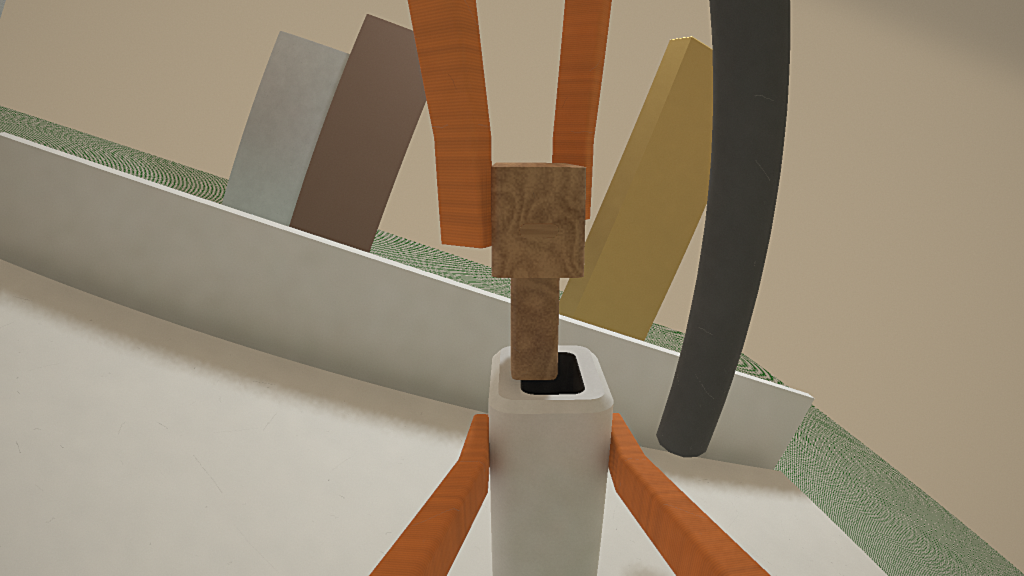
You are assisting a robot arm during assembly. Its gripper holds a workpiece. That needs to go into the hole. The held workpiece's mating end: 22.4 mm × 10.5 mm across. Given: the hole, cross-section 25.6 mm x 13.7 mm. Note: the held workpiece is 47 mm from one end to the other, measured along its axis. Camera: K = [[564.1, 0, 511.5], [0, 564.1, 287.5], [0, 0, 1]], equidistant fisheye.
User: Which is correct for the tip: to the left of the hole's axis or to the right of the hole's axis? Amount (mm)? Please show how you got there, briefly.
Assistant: Tip at (532, 362), hole at (550, 371)
Gap along the axis ≈ 1.5 mm
Pushed straight in, it lands at (532, 368)
Its miss has a component of 18.1 px to the left
Scale that way ≈ 4.13 px/mm
Offset = 18.1 / 4.13 = 4.4 mm
Answer: left, 4.4 mm
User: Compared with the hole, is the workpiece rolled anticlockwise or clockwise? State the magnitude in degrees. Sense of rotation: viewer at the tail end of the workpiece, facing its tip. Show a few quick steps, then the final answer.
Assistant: Across its tip, its midline runs from (511, 362) to (552, 362)
Matched to the hole, that would run from (511, 362) to (552, 362)
So it's rolled about 0°
Answer: 0°
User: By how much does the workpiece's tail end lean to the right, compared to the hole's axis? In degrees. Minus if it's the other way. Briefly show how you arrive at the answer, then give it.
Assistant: Tip at (532, 362)
30 mm back along its center line: (533, 239)
If it were straight, that would be at (533, 240)
The difference has a component of 0.1 px to the left
At about 4.37 px/mm, that's 0.1 / 4.37 = 0.0 mm
Its tail end leans asin(0.0 / 30) = 0° that way
Answer: 0
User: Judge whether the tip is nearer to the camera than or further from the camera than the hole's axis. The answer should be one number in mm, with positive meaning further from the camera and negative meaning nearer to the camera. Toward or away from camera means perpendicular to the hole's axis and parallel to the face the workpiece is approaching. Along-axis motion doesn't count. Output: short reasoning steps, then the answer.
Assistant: Tip at (532, 362), hole at (550, 371)
Gap along the axis ≈ 1.5 mm
Pushed straight in, it lands at (532, 368)
Its miss has a component of 2.6 px further from the camera
Scale that way ≈ 1.6 px/mm
Offset = 2.6 / 1.6 = 1.6 mm
Answer: 1.6
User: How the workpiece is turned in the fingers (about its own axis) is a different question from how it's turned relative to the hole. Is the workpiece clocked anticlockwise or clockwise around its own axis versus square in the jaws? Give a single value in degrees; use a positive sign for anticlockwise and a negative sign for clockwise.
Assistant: 31
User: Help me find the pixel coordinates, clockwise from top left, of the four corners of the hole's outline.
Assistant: (521, 352), (573, 352), (584, 393), (522, 394)
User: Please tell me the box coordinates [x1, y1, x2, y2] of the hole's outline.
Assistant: [521, 352, 584, 394]
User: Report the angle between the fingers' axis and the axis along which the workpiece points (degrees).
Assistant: 1°
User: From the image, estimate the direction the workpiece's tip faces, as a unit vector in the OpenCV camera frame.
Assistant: [0.00, 0.97, 0.24]
